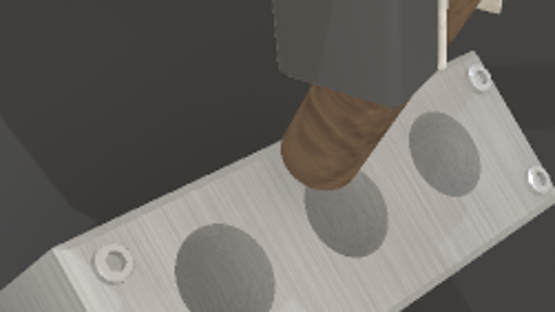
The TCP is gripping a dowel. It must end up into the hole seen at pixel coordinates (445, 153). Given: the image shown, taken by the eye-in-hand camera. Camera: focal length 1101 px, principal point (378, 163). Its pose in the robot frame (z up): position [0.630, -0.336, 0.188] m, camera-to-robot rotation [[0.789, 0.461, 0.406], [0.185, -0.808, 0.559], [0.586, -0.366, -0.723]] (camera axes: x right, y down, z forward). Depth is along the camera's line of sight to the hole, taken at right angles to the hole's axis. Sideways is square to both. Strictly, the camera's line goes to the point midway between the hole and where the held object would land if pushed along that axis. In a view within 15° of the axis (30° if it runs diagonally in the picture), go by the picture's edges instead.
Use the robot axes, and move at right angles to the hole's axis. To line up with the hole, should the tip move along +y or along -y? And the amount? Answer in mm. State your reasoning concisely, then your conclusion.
Move toward the bottom of the picture ≈ 10.8 mm, along [0.81, -0.58, 0.00]
Move to the far side ≈ 27.2 mm, along [0.58, 0.81, 0.00]
y: 10.8 × -0.58 + 27.2 × 0.81 = 15.8 mm
Final answer: 15.8 mm +y

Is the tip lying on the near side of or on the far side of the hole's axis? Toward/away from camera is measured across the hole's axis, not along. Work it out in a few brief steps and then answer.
Tip at (320, 154), hole at (445, 153)
Gap along the axis ≈ 3.0 mm
Pushed straight in, it lands at (309, 161)
Its miss has a component of 118.7 px to the near side
Scale that way ≈ 4.36 px/mm
Offset = 118.7 / 4.36 = 27.2 mm
Final answer: near side

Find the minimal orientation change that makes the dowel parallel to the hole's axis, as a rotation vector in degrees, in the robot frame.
[-1, 16, 0]

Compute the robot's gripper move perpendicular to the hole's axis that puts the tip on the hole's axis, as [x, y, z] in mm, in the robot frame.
[24.7, 15.8, 0.0]

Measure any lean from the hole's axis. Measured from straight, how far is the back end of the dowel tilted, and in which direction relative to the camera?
10°, toward the camera

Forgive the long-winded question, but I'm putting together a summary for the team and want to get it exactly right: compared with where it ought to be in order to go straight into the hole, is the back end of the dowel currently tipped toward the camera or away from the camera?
Toward

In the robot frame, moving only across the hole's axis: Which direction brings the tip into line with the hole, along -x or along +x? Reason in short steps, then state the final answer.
Move toward the bottom of the picture ≈ 10.8 mm, along [0.81, -0.58, 0.00]
Move to the far side ≈ 27.2 mm, along [0.58, 0.81, 0.00]
x: 10.8 × 0.81 + 27.2 × 0.58 = 24.5 mm
Final answer: +x

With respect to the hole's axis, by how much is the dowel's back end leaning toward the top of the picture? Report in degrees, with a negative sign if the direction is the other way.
+12
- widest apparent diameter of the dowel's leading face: 82 px
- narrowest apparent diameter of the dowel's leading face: 67 px
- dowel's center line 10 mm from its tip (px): (340, 121)
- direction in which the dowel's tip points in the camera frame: [-0.35, 0.47, 0.81]
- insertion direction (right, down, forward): [-0.59, 0.37, 0.72]
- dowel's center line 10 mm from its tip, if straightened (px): (357, 128)
